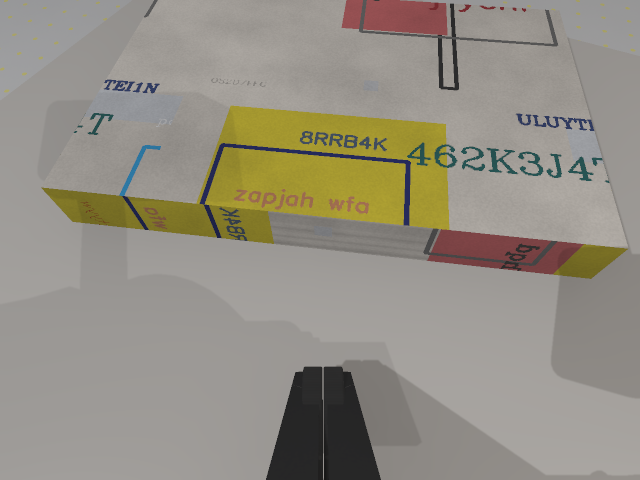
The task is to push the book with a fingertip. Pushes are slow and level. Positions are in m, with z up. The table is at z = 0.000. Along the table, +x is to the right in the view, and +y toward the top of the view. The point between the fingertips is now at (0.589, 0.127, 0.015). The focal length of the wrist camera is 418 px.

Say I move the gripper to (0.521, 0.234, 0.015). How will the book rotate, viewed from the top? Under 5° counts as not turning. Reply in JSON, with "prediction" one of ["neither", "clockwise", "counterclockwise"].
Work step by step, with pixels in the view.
The push goes from (323, 376) to (156, 107).
In the view, it goes mostly up.
The center of mass is at (339, 105). Projected to the push's height, it's at (339, 97).
The push's line passes left of the center of mass.
Pushing up, left of the center of mass, turns it clockwise.
Answer: {"prediction": "clockwise"}
